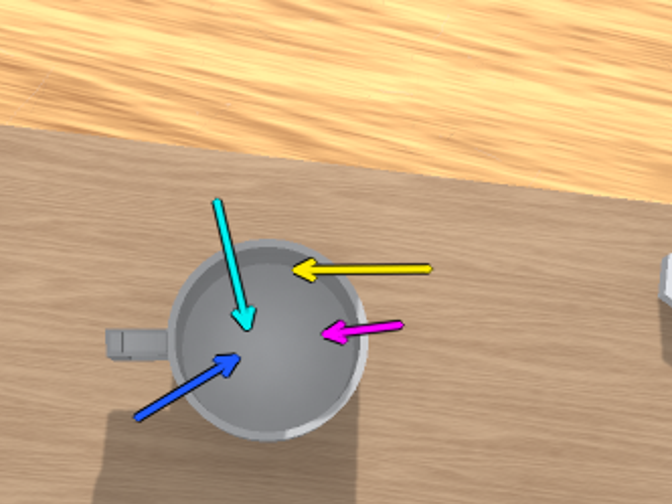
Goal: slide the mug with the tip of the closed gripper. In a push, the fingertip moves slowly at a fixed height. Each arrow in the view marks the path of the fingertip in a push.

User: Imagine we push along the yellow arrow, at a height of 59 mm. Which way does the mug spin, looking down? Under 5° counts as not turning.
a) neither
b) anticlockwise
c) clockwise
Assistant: b
